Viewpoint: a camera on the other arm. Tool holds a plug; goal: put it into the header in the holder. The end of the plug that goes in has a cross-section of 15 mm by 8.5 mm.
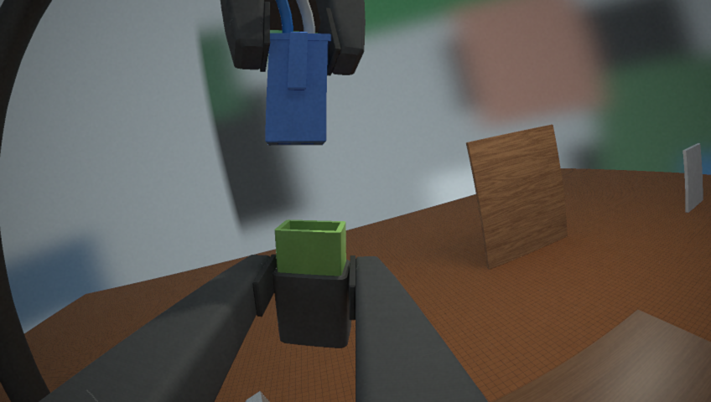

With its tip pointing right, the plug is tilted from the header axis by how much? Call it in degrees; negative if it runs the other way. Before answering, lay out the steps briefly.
Tip at (295, 143)
20 mm back along its center line: (297, 69)
If it were straight, that would be at (296, 67)
The difference has a component of 1.3 px right
At about 3.82 px/mm, that's 1.3 / 3.82 = 0.3 mm
Its tail end leans asin(0.3 / 20) = 1° that way, so its tip points left
So: -1
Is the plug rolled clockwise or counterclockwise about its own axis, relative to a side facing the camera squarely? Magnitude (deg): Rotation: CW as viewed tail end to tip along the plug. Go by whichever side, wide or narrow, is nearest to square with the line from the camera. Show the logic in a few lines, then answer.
Across its tip, its midline runs from (266, 144) to (324, 143)
Square to the camera, that would run from (266, 144) to (324, 143)
So it's rolled about 0°
So: 0 degrees
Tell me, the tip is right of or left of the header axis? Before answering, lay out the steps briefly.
Tip at (295, 143), header at (311, 225)
Gap along the axis ≈ 23.4 mm
Pushed straight in, it lands at (298, 231)
Its miss has a component of 13.2 px left
Scale that way ≈ 3.59 px/mm
Offset = 13.2 / 3.59 = 3.7 mm
So: left
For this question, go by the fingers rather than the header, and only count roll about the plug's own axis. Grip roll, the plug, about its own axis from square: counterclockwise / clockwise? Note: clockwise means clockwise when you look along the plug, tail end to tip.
clockwise
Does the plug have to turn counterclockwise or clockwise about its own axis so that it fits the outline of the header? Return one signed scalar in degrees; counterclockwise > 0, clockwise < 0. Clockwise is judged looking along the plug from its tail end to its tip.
-16
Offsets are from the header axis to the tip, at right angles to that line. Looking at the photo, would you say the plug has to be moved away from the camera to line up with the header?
Yes
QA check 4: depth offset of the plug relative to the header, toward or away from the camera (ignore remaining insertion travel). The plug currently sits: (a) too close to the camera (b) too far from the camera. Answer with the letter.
a
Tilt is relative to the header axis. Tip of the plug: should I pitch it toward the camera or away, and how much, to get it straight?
Away, 6°
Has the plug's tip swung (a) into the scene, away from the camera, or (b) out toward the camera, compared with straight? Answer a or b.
b
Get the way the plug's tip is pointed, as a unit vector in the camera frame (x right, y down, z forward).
[0.00, 1.00, 0.08]
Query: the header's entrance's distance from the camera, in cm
9.3 cm
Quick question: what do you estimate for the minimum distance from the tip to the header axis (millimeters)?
7.0
